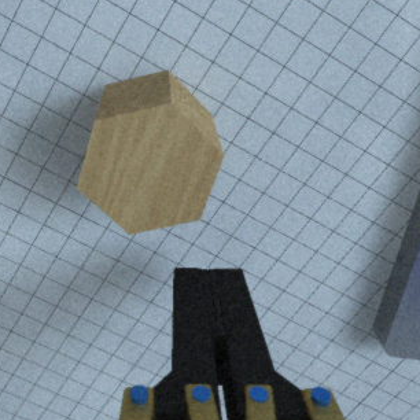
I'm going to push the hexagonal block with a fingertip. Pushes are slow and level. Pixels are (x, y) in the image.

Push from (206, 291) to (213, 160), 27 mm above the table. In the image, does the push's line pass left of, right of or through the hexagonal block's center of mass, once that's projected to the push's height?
Right of it

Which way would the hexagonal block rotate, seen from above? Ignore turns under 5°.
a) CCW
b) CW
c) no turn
a
